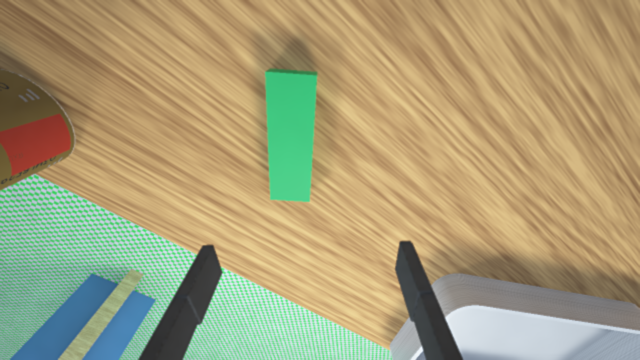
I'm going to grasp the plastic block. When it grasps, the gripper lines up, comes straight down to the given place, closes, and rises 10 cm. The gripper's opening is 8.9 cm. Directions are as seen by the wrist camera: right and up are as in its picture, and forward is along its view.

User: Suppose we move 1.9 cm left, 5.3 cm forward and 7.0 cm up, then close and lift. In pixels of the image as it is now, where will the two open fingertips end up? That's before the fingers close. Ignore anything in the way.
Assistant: [222, 137] and [346, 134]

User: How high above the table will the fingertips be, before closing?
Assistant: 0.4 cm

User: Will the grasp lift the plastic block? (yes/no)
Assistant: yes
